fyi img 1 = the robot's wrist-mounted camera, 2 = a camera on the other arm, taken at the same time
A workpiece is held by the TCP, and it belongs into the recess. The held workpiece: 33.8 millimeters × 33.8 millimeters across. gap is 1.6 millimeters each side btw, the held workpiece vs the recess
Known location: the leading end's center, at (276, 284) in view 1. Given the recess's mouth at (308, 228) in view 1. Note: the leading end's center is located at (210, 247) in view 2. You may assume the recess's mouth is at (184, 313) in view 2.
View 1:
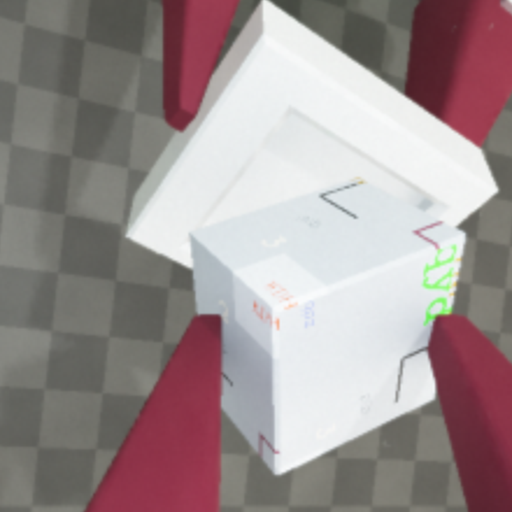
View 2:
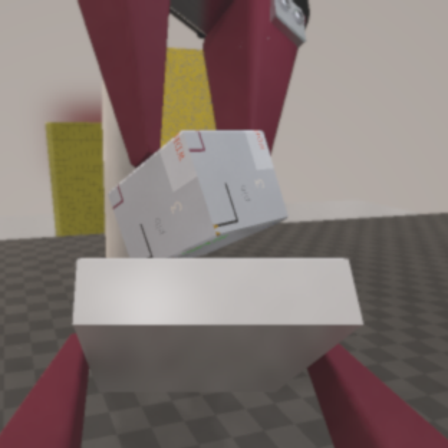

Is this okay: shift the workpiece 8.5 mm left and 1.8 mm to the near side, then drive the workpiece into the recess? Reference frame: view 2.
No. Swing the workpiece's back end 14.6° right and 30.1° to the far side, pivoting on its leading end. Roll it 33.6° clockwise, as seen from its back end. Then make that move, and slide it straight in.

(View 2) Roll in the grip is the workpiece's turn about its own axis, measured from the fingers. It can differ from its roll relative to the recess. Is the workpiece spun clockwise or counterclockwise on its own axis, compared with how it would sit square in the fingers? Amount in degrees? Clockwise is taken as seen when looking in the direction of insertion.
Counterclockwise, 3.8°
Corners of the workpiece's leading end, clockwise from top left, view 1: (190, 232), (353, 180), (343, 324), (206, 381)
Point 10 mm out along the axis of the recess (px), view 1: (311, 259)
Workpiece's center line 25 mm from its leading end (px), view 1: (363, 358)
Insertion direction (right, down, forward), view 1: [0.05, -0.74, 0.67]
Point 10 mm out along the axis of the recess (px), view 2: (182, 282)
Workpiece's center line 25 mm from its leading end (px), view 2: (183, 165)
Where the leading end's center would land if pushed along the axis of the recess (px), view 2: (215, 314)
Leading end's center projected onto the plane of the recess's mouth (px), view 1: (274, 210)

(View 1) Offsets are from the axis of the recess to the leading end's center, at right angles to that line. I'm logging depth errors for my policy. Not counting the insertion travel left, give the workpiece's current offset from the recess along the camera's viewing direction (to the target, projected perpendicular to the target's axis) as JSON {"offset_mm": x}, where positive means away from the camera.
{"offset_mm": -5.3}
